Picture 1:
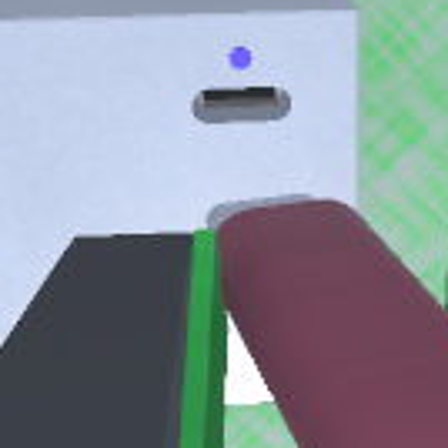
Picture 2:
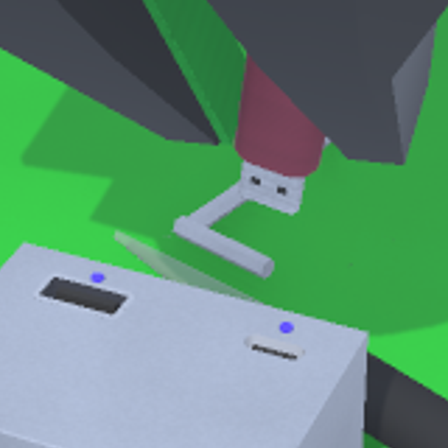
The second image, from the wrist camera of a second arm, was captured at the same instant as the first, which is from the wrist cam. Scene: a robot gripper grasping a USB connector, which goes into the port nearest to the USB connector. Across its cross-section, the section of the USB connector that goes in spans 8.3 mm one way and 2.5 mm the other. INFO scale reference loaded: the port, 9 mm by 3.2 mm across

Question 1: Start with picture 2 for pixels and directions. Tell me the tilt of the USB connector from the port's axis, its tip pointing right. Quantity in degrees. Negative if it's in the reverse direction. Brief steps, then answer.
Tip at x=268, y=201
10 mm back along its center line: x=279, y=136
If it were straight, that would be at x=268, y=132
The difference has a component of 11.6 px right
At about 8.1 px/mm, that's 11.6 / 8.1 = 1.4 mm
Its tail end leans asin(1.4 / 10) = 8° that way, so its tip points left
=> -8
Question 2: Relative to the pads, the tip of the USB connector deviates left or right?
left
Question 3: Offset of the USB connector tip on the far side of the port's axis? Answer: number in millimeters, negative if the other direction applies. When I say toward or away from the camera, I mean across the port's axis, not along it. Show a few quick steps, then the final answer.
Picture 2: tip at x=268, y=201, port at x=274, y=347
Picture 1: tip at x=261, y=213, port at x=241, y=105
Let g be the gap along the axis, d the offset away from picture 2's camera, and s the offset to the right in picture 2
s ≈ -0.6 mm
In picture 2 it looks 18.6 mm out along the axis: 0.77 g + 0.63 d = 18.6
In picture 1 it looks 8.0 mm out along the axis: 0.26 g - 0.94 d - 0.21 s = 8.0
Solving: g = 25.3 mm, d = -1.4 mm
=> -1.4
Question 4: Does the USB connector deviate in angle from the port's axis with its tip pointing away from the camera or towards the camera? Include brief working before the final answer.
If it were straight, the USB connector would be seen about 56° from end-on
It's seen about 52° from end-on
Its tail end leans 56 - 52 = 4° towards the camera, so its tip points away from the camera
=> away
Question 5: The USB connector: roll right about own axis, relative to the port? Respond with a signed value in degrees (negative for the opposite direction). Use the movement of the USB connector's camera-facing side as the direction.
1
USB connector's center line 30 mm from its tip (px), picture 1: x=397, y=405
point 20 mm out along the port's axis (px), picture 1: x=256, y=172
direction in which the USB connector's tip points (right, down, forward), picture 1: [-0.31, -0.25, 0.92]
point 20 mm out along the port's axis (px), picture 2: x=273, y=228
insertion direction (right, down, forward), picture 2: [0.01, 0.70, 0.72]
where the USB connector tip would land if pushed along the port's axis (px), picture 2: x=269, y=353
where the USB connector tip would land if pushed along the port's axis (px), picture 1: x=241, y=121
